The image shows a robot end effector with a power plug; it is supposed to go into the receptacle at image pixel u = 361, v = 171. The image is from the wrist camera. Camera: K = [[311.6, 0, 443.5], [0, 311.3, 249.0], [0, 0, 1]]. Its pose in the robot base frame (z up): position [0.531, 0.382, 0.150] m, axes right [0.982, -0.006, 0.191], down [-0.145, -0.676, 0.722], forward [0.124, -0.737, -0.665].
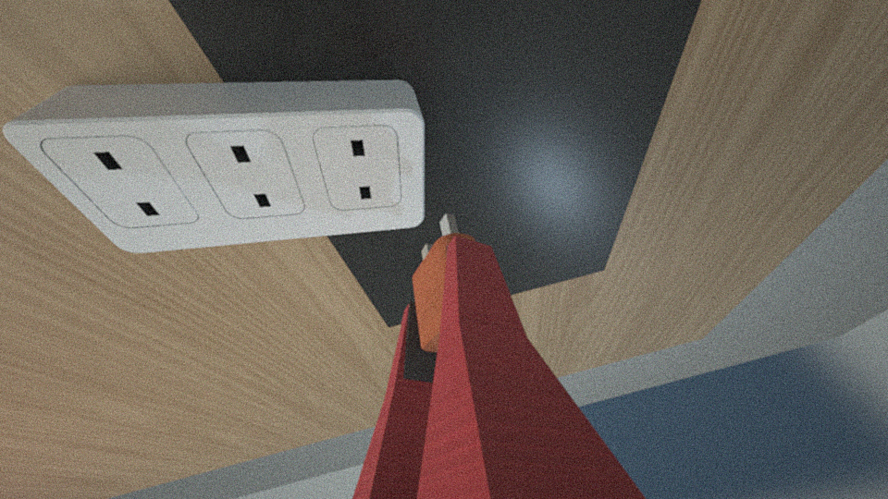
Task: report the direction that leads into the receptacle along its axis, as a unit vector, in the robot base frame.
[0.00, 0.00, -1.00]
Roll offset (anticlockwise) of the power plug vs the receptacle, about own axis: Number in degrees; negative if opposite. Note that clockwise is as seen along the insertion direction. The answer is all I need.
-21
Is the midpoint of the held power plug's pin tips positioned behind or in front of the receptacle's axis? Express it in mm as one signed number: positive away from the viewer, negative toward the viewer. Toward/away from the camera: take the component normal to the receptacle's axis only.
27
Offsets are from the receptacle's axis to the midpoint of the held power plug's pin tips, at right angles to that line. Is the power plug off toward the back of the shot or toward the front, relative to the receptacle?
Toward the back
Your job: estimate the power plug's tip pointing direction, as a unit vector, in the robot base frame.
[0.02, 0.12, -0.99]
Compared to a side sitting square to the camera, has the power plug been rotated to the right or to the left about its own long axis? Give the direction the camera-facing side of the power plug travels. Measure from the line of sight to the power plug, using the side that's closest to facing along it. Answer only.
Right
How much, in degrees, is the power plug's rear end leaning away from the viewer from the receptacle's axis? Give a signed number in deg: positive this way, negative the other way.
7
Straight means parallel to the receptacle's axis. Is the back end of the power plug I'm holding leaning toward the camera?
No.
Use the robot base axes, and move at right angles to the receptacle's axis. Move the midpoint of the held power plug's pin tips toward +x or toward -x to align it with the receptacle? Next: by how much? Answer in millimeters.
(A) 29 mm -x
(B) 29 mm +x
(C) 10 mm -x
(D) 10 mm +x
A
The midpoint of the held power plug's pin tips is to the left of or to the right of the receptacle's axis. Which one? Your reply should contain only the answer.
Right
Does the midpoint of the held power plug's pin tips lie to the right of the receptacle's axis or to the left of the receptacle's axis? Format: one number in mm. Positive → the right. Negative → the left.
28
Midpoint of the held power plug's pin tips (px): [436, 233]
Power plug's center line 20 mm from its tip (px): [443, 269]
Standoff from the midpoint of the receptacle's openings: 17 mm
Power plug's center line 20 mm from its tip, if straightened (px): [444, 265]
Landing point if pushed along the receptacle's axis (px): [430, 210]
